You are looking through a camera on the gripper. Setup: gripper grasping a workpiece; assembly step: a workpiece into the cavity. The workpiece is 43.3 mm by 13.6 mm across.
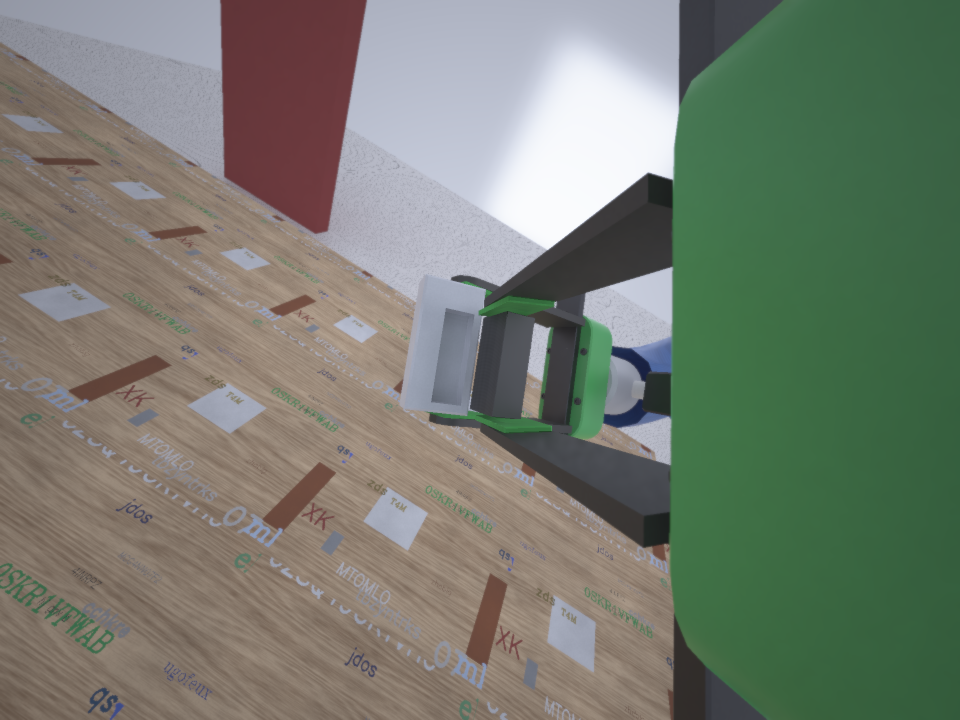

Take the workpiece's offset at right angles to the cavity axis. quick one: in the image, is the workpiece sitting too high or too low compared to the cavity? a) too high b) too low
b
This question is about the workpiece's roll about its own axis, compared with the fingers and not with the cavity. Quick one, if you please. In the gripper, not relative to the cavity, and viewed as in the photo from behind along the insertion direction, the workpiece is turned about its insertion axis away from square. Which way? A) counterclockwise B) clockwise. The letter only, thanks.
B
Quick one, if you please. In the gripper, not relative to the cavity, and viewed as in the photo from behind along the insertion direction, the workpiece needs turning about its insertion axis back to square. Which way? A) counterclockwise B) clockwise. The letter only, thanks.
A
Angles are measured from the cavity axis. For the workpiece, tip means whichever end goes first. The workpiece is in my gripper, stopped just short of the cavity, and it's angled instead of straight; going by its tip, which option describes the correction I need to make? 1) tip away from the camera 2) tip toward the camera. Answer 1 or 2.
1
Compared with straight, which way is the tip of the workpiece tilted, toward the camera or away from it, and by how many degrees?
Toward the camera, 3°
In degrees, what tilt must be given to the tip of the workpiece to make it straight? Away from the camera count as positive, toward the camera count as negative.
+3°
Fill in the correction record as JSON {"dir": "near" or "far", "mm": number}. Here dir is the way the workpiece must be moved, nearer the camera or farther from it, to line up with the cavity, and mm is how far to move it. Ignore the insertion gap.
{"dir": "near", "mm": 16.6}
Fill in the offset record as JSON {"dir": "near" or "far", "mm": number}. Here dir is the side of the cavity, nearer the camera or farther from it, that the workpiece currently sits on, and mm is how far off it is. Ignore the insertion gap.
{"dir": "far", "mm": 16.6}
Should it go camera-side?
Yes.
